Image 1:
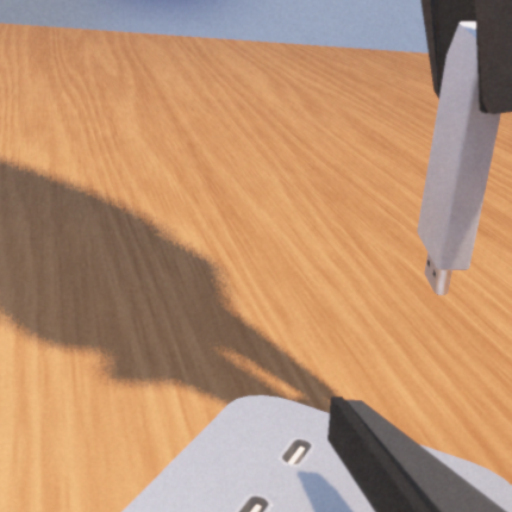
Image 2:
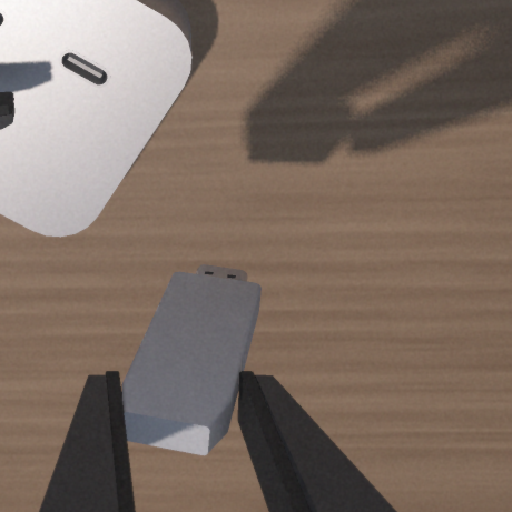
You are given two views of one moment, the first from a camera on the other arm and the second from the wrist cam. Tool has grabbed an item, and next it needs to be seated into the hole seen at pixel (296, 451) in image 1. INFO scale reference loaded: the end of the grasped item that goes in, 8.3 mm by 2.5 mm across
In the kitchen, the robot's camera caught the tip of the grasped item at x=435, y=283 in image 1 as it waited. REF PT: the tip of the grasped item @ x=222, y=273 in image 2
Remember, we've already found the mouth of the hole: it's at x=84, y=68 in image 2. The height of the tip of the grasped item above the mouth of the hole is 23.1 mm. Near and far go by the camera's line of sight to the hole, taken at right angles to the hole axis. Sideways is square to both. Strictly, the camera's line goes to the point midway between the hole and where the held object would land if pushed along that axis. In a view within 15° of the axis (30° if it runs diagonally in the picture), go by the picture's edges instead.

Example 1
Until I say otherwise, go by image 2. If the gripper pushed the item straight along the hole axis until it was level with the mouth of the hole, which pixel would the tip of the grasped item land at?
x=218, y=207
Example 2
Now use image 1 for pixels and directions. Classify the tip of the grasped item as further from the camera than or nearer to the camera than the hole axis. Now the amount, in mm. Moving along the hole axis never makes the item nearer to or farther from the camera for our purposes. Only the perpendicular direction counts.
further, 32.1 mm
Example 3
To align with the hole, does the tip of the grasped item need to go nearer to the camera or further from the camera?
nearer
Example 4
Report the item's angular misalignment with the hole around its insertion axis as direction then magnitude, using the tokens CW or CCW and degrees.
CCW 29
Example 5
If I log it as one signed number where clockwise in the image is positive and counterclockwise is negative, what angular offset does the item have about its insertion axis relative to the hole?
-29°
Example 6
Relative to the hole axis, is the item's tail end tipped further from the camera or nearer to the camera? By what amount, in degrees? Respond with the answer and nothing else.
nearer, 12°
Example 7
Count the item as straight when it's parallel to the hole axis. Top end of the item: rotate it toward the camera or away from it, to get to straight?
Away
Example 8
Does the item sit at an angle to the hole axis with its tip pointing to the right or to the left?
right
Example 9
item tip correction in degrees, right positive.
-2
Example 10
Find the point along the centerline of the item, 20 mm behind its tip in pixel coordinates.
x=453, y=186
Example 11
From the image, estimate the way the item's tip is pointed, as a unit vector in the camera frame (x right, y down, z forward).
[0.05, 0.88, 0.48]
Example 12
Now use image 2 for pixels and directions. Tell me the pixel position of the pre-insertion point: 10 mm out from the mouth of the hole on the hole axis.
x=79, y=89
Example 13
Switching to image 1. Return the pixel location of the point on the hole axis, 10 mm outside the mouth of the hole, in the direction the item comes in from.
x=306, y=399
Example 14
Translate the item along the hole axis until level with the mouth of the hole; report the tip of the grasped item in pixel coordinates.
x=411, y=394
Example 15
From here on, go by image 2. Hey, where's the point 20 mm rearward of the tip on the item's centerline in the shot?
x=202, y=329
